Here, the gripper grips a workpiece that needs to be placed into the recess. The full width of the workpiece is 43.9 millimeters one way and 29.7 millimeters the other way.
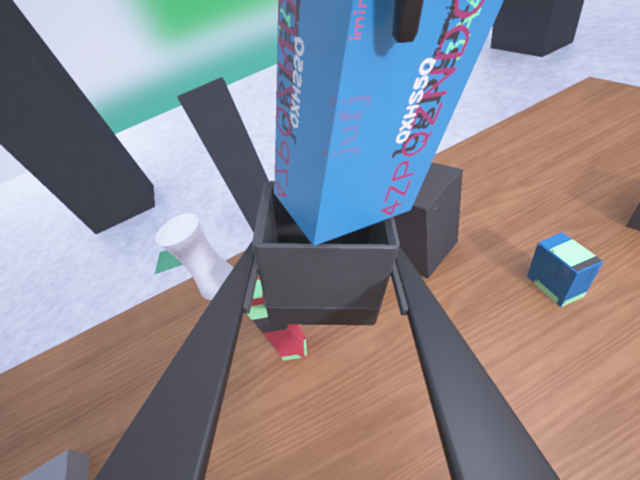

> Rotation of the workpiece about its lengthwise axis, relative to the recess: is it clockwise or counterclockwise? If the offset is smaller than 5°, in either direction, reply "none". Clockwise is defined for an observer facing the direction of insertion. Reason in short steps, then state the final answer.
Across its tip, its midline runs from (292, 217) to (386, 188)
Matched to the recess, that would run from (285, 196) to (398, 207)
So it's rolled about 31° counterclockwise
Answer: Counterclockwise
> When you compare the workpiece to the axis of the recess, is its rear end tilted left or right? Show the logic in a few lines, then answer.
Tip at (342, 201)
50 mm back along its center line: (375, 59)
If it were straight, that would be at (355, 57)
The difference has a component of 20.0 px right
At about 3.74 px/mm, that's 20.0 / 3.74 = 5.3 mm
Its rear end leans asin(5.3 / 50) = 6° that way, so its tip points left
Answer: Right
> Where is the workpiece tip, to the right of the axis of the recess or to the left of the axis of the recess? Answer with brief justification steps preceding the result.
Tip at (342, 201), recess at (325, 210)
Gap along the axis ≈ 4.7 mm
Pushed straight in, it lands at (342, 211)
Its miss has a component of 16.8 px right
Scale that way ≈ 2.53 px/mm
Offset = 16.8 / 2.53 = 6.6 mm
Answer: Right
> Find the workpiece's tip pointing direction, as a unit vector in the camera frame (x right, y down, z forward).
[-0.11, 0.67, 0.74]
